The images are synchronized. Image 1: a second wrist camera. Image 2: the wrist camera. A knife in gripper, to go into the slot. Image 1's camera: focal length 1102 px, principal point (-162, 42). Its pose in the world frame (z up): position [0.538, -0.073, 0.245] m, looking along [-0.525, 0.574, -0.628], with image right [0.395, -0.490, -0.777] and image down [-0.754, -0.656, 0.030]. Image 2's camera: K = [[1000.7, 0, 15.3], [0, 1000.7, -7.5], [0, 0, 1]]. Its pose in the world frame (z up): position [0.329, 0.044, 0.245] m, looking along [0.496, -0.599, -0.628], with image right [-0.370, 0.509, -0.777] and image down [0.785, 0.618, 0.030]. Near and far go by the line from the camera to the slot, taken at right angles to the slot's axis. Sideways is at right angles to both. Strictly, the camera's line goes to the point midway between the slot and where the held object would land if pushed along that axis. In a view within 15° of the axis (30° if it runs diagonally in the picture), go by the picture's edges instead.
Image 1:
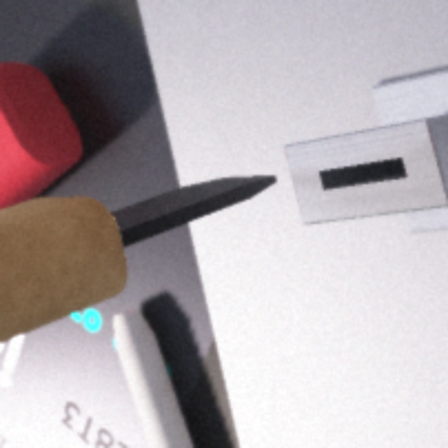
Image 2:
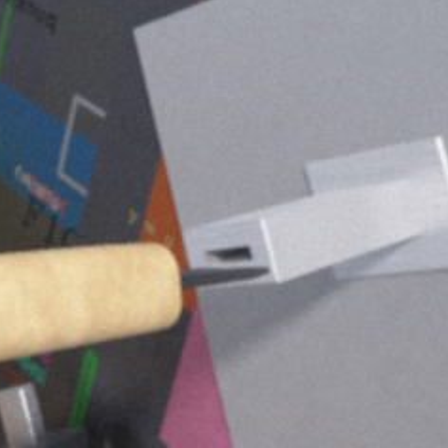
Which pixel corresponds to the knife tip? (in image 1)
(250, 179)
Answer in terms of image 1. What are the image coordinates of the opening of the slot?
(361, 174)
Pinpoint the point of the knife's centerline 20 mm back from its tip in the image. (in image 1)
(163, 212)
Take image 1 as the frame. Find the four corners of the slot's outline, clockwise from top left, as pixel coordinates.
(318, 171), (402, 157), (407, 177), (323, 190)
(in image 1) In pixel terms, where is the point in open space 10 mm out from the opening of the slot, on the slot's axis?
(329, 181)
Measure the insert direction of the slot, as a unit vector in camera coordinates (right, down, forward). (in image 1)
[0.78, -0.03, 0.63]
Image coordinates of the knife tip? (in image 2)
(246, 270)
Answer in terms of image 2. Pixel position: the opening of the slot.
(227, 255)
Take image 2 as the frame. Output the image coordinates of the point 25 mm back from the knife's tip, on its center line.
(175, 280)
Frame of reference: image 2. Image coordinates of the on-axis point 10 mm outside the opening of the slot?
(196, 265)
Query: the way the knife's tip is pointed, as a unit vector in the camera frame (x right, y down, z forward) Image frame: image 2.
[0.68, 0.13, 0.72]
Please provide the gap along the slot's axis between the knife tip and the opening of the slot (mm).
10
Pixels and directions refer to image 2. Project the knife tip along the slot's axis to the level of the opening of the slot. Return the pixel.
(277, 260)
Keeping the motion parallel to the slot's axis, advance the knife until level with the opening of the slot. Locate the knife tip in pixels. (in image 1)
(282, 172)
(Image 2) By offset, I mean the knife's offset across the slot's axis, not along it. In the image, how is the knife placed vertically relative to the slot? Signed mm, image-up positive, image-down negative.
-4 mm
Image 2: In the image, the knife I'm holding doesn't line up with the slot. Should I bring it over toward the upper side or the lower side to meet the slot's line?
upper
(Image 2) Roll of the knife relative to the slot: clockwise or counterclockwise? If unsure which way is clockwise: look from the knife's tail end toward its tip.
clockwise
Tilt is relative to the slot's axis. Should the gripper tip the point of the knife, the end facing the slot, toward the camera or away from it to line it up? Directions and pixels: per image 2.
Toward the camera
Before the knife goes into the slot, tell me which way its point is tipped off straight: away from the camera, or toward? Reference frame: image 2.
Away
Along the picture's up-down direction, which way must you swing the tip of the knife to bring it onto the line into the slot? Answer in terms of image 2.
Upward
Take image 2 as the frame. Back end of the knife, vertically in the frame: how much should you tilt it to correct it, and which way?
5°, down
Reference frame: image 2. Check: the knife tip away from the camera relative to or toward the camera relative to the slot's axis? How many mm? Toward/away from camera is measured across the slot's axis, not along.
12 mm toward
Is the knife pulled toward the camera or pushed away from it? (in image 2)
pulled
